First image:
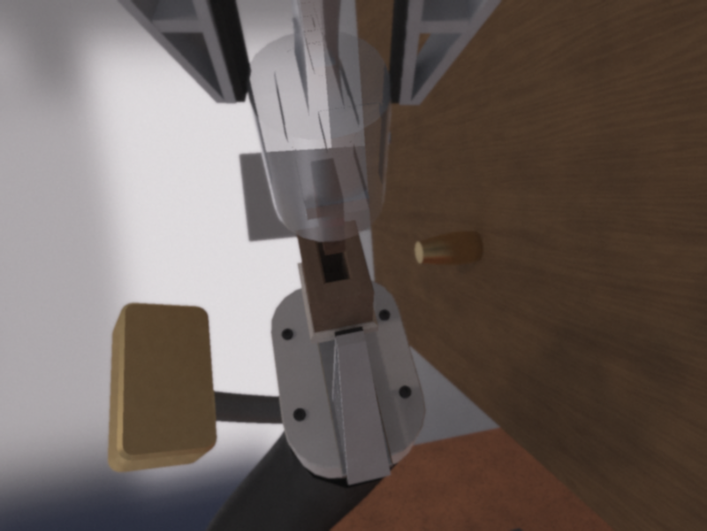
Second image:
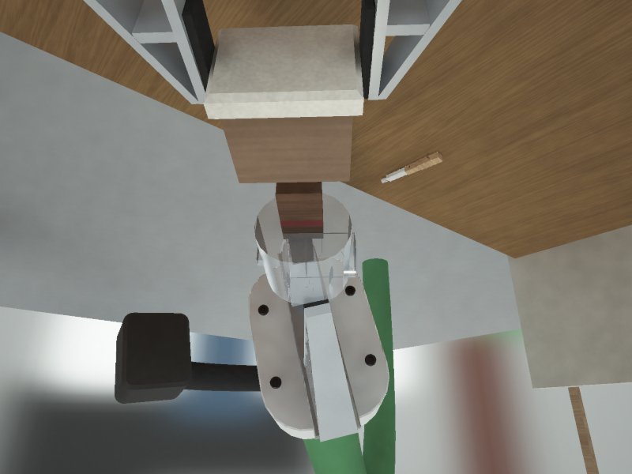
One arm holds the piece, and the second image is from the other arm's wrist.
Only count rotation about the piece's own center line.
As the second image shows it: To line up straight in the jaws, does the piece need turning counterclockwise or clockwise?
counterclockwise

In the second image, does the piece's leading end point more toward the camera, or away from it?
toward

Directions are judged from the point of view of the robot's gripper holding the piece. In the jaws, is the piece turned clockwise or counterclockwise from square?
counterclockwise

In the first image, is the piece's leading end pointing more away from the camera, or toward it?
away

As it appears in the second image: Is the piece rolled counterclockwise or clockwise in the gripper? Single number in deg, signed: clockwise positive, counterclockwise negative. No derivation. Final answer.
13

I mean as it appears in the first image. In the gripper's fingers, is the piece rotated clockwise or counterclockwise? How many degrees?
13° counterclockwise
